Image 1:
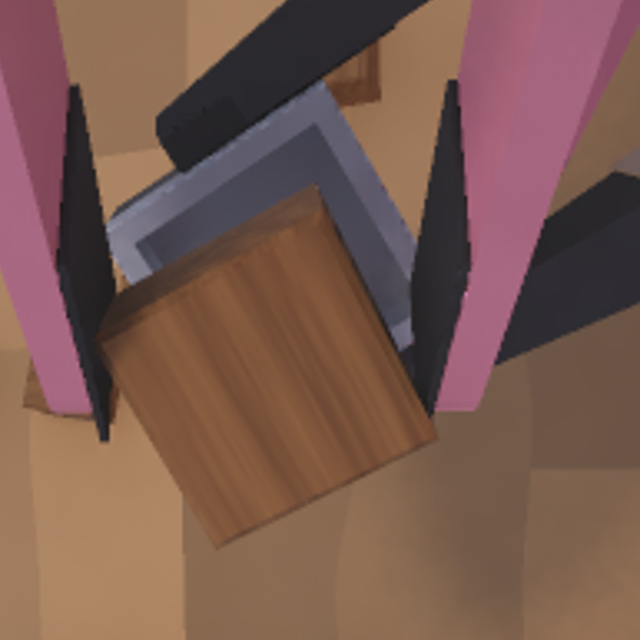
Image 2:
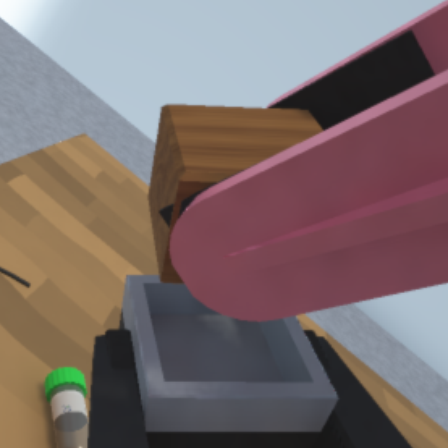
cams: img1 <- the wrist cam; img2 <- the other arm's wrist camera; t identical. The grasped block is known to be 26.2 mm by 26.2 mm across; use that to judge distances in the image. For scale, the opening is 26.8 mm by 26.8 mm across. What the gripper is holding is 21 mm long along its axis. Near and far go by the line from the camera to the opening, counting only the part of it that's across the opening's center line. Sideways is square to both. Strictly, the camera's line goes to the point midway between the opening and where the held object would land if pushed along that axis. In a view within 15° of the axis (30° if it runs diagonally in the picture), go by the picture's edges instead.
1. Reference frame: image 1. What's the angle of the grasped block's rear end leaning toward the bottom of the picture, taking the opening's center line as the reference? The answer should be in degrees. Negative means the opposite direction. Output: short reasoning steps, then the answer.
Leading end at [265, 340]
20 mm back along its center line: [266, 390]
If it were straight, that would be at [266, 390]
The difference has a component of 0.0 px toward the top of the picture
At about 9.6 px/mm, that's 0.0 / 9.6 = 0.0 mm
Its rear end leans asin(0.0 / 20) = 0° that way
=> 0

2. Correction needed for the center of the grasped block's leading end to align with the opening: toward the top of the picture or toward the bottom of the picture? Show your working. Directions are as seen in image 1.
Leading end at [265, 340], opening at [280, 276]
Gap along the axis ≈ 18.2 mm
Pushed straight in, it lands at [265, 305]
Its miss has a component of 29.0 px toward the bottom of the picture
Scale that way ≈ 7.84 px/mm
Offset = 29.0 / 7.84 = 3.7 mm
=> up

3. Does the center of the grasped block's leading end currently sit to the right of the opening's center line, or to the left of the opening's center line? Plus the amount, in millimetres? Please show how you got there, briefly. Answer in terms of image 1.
Leading end at [265, 340], opening at [280, 276]
Gap along the axis ≈ 18.2 mm
Pushed straight in, it lands at [265, 305]
Its miss has a component of 14.2 px to the left
Scale that way ≈ 7.83 px/mm
Offset = 14.2 / 7.83 = 1.8 mm
=> left, 1.8 mm

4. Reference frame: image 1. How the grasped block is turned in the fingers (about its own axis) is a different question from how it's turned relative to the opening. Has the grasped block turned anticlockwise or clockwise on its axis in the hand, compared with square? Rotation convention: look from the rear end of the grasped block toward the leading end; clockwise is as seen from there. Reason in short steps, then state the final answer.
Across its leading end, its midline runs from [174, 389] to [360, 290]
Square in the fingers, that would run from [160, 341] to [371, 340]
So it's rolled about 28° anticlockwise
=> anticlockwise

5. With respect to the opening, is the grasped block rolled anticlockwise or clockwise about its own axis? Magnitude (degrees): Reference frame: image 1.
clockwise, 4°

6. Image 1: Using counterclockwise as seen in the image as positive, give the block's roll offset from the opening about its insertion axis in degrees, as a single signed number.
-4

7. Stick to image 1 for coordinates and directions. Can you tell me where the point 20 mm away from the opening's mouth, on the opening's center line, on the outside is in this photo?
[282, 312]

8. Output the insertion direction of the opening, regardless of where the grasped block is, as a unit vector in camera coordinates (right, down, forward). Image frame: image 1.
[0.03, -0.41, 0.91]

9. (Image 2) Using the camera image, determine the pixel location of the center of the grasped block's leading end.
[225, 243]

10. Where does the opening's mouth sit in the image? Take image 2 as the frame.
[220, 328]

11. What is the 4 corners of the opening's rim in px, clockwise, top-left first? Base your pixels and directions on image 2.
[143, 283], [266, 283], [313, 382], [164, 381]

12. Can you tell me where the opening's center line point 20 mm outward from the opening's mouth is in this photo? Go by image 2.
[244, 247]

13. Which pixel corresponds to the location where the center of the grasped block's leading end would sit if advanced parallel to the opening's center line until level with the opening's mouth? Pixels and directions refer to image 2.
[205, 315]

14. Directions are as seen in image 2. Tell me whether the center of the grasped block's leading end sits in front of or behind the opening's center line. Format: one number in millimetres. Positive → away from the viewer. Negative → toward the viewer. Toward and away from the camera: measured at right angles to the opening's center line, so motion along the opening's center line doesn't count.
2.4

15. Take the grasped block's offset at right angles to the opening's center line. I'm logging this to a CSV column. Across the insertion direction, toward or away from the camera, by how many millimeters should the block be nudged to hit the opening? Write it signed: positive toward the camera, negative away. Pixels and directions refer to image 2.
2.4
